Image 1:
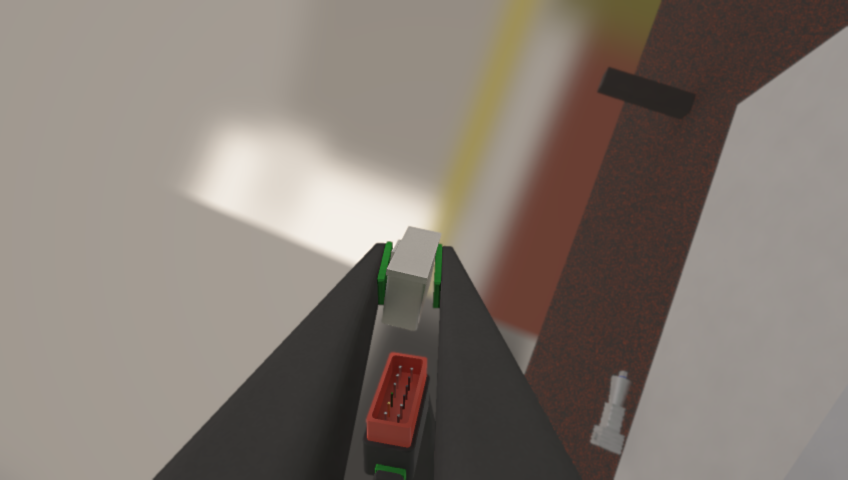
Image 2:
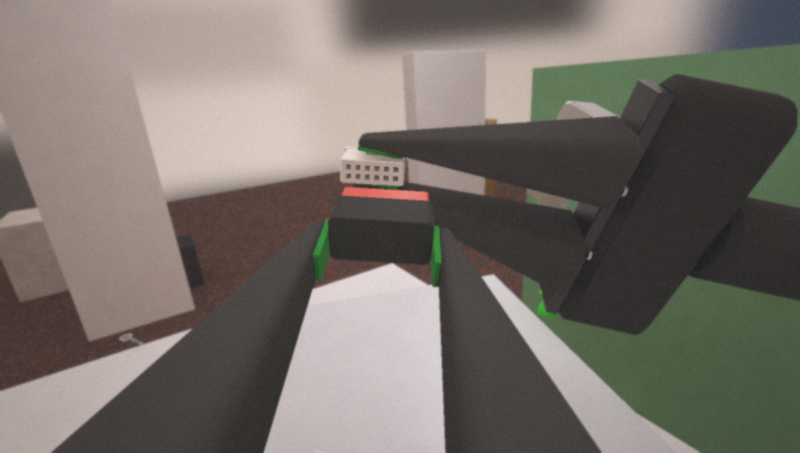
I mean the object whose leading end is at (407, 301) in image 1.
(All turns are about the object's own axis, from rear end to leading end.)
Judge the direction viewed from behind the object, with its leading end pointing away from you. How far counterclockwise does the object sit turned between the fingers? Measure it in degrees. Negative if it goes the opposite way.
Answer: -7
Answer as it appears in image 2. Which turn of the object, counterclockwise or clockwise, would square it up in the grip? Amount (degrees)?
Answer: clockwise, 7 degrees
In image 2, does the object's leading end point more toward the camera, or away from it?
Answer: toward
